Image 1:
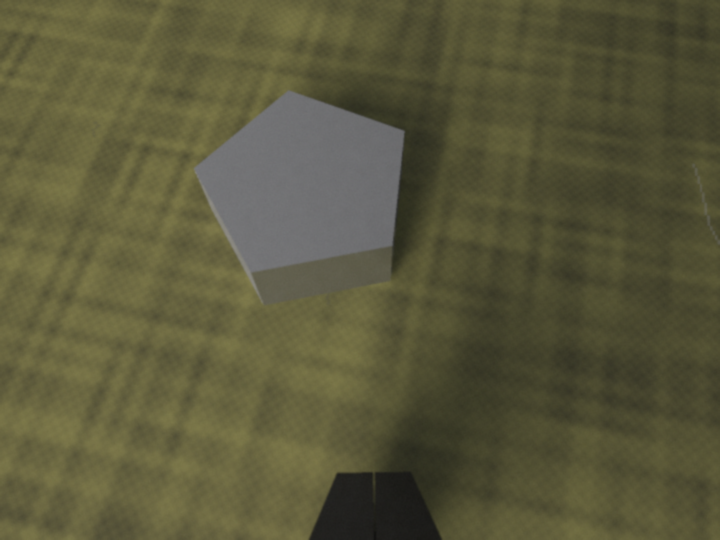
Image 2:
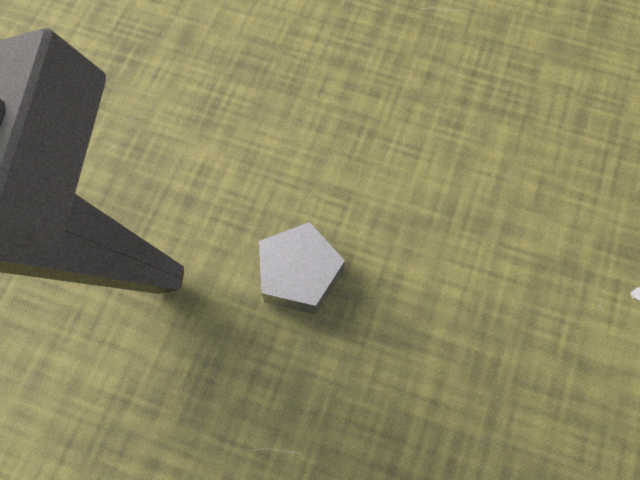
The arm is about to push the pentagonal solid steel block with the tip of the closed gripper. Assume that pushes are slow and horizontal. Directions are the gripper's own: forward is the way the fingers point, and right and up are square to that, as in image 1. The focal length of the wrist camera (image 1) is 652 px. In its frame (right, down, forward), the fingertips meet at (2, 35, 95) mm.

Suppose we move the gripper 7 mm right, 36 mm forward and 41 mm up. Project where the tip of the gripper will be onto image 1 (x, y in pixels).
(405, 193)

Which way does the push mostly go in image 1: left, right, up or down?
up

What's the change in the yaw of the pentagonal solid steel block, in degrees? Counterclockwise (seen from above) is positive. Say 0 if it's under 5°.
43
